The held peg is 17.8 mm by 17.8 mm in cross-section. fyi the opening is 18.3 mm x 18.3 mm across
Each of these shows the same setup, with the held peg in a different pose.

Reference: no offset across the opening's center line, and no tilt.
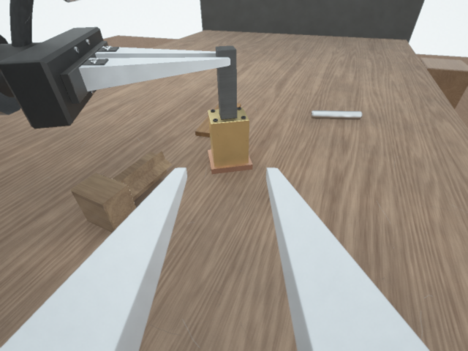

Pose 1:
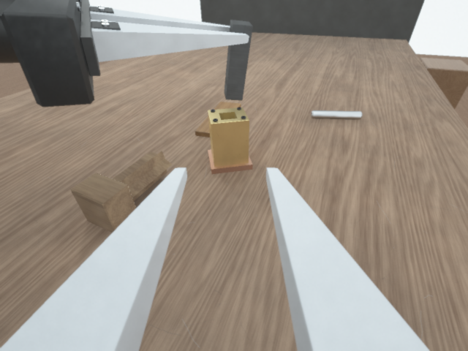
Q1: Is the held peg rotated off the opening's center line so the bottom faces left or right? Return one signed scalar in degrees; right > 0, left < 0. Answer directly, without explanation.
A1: -7
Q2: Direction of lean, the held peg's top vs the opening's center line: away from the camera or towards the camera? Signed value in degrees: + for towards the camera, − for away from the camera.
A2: 3
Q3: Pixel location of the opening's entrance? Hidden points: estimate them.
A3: (228, 115)
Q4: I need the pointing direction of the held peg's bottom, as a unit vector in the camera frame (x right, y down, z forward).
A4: [-0.12, 0.75, 0.65]

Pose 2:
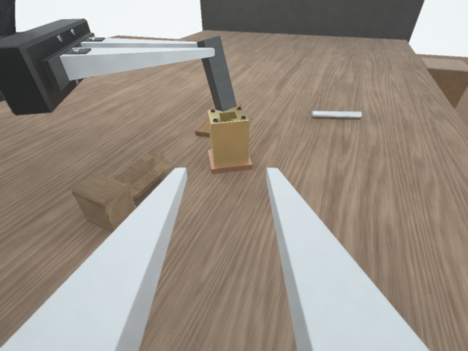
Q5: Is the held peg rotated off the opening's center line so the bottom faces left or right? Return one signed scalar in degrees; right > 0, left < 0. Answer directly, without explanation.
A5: 13
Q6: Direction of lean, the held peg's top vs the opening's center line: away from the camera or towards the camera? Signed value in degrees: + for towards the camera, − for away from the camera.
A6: -9
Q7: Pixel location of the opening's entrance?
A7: (228, 115)
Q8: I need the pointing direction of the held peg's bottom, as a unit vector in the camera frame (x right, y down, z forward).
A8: [0.24, 0.84, 0.49]

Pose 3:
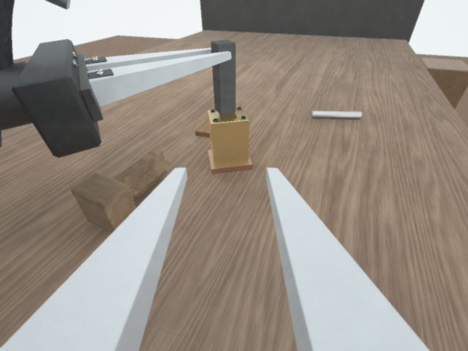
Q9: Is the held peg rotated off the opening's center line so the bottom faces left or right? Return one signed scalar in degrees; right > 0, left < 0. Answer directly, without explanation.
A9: 0
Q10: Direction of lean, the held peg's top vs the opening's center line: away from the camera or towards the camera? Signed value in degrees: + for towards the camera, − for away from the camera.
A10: 0
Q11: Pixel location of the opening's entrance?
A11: (228, 115)
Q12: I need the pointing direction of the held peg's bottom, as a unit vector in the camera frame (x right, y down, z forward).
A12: [0.01, 0.79, 0.62]

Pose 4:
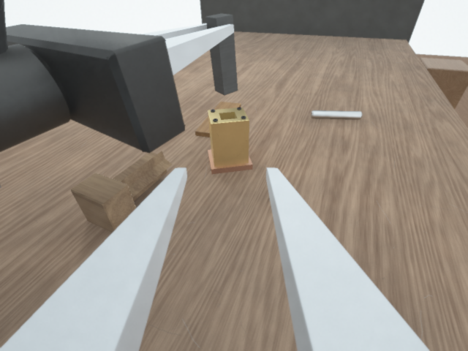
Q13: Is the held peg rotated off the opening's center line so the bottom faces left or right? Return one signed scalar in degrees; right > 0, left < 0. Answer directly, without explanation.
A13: 3
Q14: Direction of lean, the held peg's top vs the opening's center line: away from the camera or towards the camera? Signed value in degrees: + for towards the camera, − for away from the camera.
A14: 2
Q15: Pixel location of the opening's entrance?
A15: (228, 115)
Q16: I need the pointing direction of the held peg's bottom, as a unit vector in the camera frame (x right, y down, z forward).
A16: [0.07, 0.76, 0.64]

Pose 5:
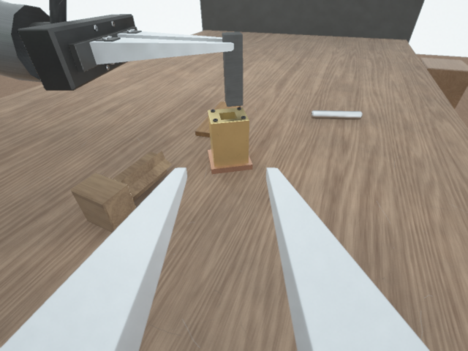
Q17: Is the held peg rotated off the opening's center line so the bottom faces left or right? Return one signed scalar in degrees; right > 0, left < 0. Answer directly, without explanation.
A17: 0
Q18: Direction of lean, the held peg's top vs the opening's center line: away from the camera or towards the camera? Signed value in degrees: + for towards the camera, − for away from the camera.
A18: -2
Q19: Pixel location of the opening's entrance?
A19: (228, 115)
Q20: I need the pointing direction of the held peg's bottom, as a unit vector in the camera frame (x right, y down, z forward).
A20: [0.02, 0.80, 0.60]
